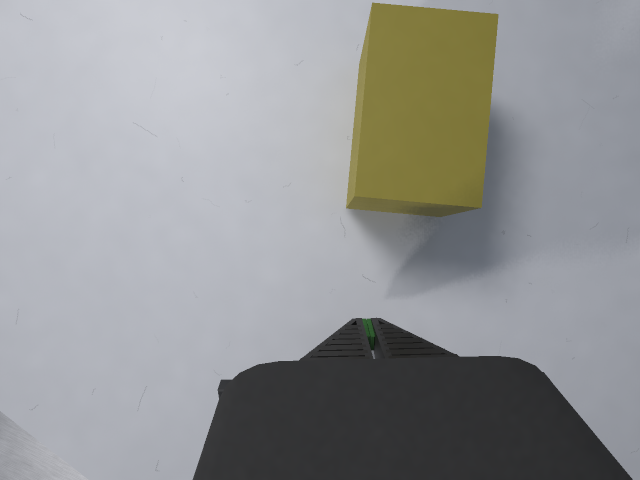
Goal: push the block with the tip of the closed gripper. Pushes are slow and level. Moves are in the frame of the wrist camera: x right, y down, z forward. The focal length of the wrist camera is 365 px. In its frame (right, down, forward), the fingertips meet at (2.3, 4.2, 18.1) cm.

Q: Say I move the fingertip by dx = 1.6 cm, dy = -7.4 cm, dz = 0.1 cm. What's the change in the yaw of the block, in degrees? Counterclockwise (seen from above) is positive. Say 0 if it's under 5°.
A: 0

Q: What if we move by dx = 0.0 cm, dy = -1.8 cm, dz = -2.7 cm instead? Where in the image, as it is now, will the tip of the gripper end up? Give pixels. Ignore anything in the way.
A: (374, 297)

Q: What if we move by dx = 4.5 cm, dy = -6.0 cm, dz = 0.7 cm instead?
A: (451, 204)

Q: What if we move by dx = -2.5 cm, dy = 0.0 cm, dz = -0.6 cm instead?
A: (315, 328)

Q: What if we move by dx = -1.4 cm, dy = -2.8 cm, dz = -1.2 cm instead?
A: (340, 270)
